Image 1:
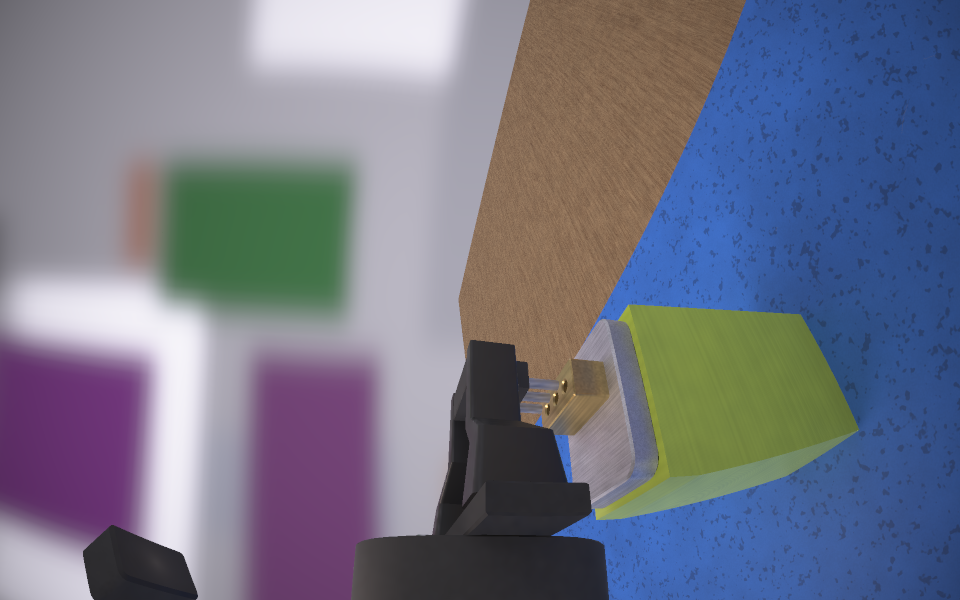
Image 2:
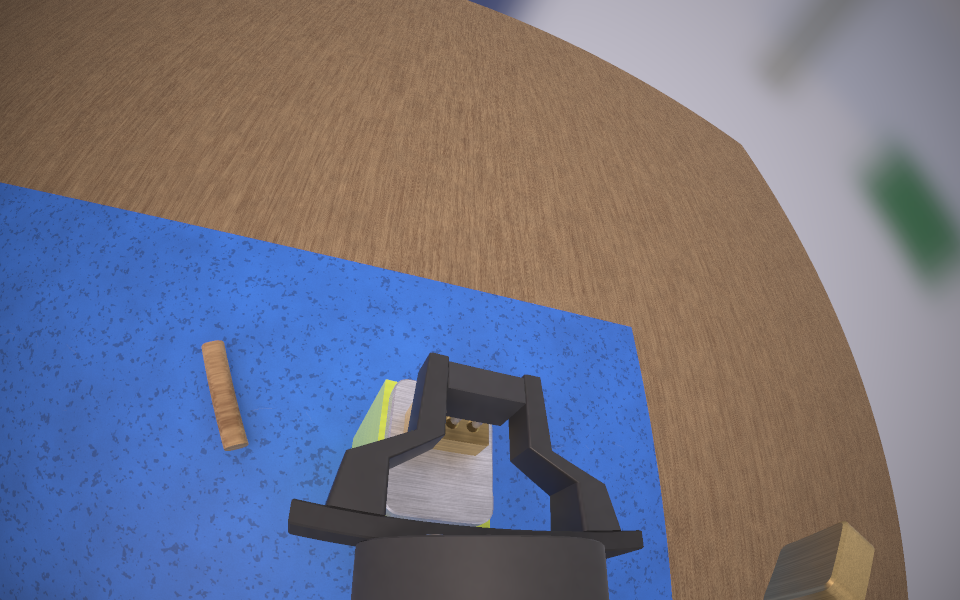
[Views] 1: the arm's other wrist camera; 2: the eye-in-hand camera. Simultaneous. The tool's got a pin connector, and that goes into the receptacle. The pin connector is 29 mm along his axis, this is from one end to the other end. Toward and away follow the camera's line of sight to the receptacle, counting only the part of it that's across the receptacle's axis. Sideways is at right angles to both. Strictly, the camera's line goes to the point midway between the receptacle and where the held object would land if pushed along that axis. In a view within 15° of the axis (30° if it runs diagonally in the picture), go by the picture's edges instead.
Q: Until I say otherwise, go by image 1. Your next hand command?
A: It's lined up and straight, so slide it straight in.
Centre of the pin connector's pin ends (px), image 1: x=548, y=397
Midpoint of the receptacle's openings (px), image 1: x=555, y=398
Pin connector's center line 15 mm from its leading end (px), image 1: x=503, y=394
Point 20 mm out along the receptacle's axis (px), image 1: x=495, y=393
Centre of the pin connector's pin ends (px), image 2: x=454, y=420
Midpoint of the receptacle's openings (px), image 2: x=451, y=422
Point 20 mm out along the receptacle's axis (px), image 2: x=473, y=398
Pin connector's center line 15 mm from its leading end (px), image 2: x=470, y=402
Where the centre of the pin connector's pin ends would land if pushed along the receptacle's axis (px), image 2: x=452, y=422
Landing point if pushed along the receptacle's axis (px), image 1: x=555, y=398
